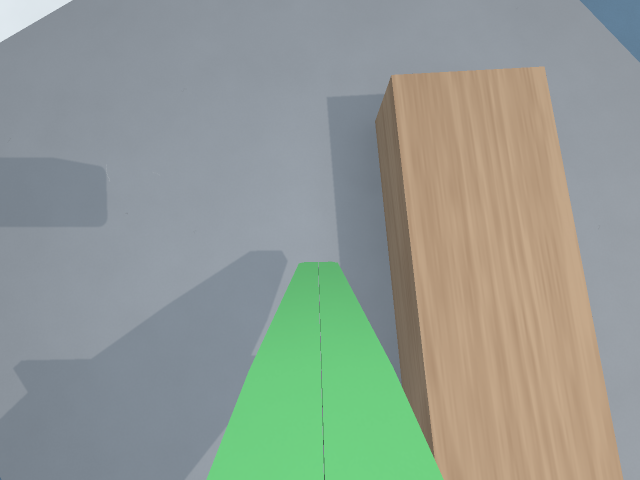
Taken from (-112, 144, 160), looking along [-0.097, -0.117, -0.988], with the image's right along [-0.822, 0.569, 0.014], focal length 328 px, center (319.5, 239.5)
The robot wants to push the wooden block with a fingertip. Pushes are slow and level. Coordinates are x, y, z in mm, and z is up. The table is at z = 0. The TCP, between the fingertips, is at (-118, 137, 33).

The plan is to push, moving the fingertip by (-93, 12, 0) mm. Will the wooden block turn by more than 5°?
Yes.

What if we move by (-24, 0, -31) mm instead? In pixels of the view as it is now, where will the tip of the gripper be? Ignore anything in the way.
(358, 242)

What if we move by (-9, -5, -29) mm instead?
(328, 251)

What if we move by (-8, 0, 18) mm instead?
(337, 249)

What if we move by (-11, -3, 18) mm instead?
(340, 237)

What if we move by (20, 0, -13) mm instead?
(279, 295)

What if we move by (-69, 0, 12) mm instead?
(470, 158)

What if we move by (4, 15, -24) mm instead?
(330, 302)
